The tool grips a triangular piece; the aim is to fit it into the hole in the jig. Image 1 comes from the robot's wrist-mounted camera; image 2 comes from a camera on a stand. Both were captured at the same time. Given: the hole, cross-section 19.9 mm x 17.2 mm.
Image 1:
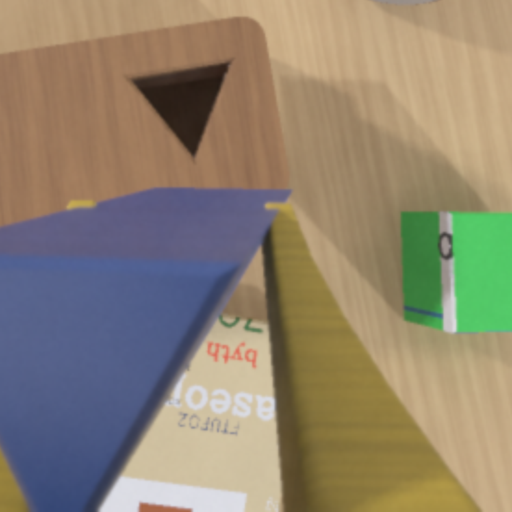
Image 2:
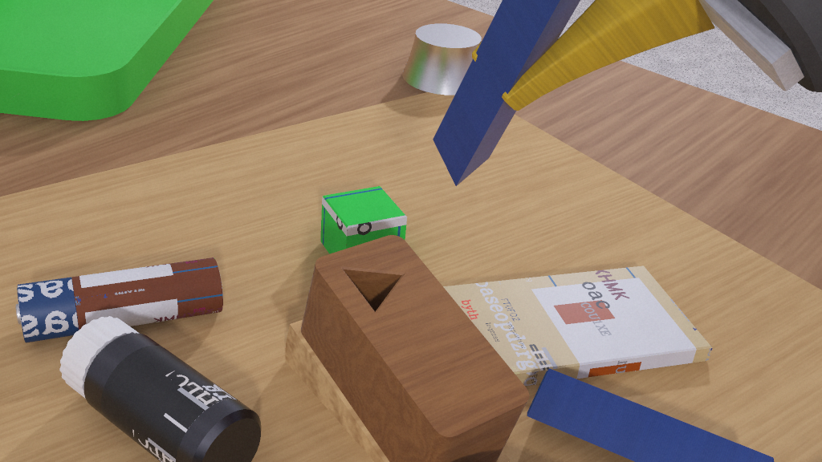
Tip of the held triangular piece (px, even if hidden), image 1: x=224, y=227
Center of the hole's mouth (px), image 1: x=185, y=99
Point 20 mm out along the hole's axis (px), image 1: x=186, y=89
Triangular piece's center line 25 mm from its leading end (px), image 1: x=199, y=248
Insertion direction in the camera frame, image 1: [0.01, 0.12, 0.99]
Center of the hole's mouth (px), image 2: x=373, y=283
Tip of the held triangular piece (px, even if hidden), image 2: x=458, y=162
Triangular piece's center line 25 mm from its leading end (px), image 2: x=489, y=106
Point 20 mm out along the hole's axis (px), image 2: x=386, y=240
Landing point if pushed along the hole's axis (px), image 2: x=425, y=262
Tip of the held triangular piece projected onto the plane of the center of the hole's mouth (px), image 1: x=211, y=213
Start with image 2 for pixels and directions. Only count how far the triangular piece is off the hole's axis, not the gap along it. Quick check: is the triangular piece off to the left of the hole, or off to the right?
It's off to the right.
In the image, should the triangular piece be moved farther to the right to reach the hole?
No
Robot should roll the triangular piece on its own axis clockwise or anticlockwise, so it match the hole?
anticlockwise
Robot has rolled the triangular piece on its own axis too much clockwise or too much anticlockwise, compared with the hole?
clockwise
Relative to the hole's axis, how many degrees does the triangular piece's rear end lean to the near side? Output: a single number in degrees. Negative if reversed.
7
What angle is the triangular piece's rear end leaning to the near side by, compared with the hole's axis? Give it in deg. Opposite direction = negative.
7
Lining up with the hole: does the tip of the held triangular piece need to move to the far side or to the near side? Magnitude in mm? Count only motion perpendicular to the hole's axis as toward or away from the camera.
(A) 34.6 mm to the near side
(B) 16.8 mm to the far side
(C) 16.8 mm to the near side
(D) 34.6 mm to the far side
C
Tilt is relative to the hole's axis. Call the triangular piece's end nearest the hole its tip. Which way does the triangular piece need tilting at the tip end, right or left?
Right
